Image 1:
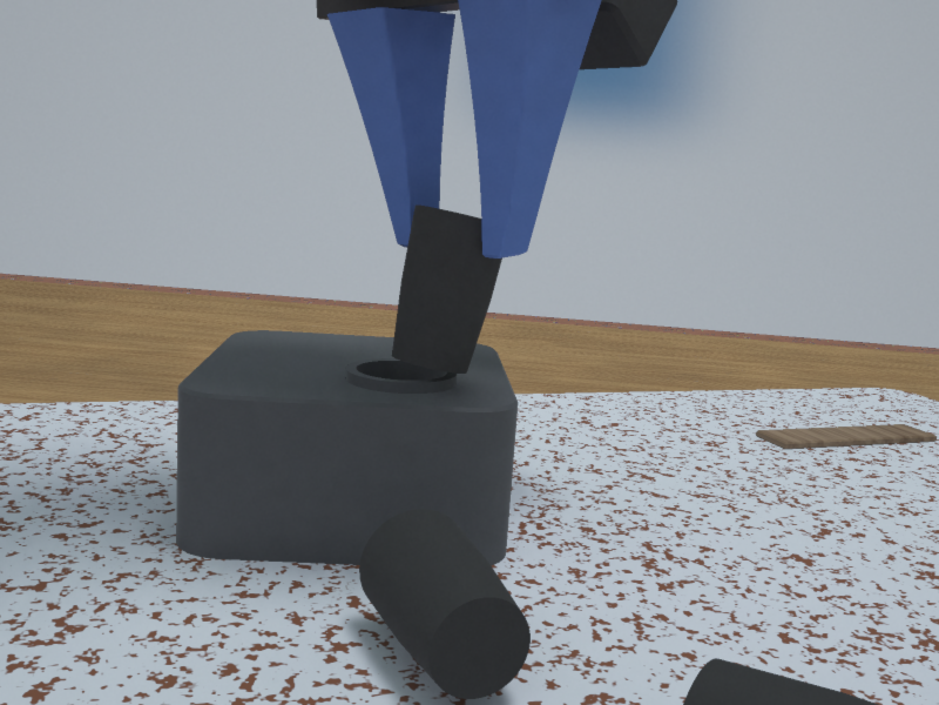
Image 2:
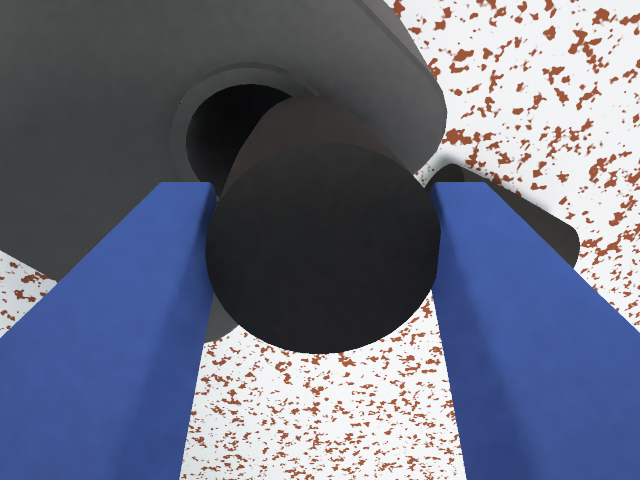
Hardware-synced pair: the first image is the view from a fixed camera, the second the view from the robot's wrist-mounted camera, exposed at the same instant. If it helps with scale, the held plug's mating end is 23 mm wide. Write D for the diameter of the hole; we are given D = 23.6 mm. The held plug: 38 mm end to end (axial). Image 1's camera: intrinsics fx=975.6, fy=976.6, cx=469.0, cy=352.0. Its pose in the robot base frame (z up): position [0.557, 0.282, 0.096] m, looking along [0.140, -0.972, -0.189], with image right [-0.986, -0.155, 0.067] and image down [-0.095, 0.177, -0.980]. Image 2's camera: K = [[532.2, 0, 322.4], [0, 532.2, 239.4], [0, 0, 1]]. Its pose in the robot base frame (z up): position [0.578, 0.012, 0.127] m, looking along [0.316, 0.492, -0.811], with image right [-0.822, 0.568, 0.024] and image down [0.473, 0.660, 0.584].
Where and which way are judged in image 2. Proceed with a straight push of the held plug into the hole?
No. Tilt the held plug's rear end 10.6° further from the camera, pivoting on its tip. Move the held plug 9.0 mm to the left and 2.0 mm further from the camera. Then guide it straight in.
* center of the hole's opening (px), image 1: (401, 370)
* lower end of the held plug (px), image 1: (429, 364)
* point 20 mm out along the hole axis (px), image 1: (405, 293)
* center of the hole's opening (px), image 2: (254, 150)
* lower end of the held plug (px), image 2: (307, 154)
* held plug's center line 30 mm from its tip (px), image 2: (320, 227)
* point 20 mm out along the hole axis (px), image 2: (243, 213)
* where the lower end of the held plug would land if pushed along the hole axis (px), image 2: (307, 145)
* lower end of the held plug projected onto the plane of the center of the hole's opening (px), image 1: (428, 376)
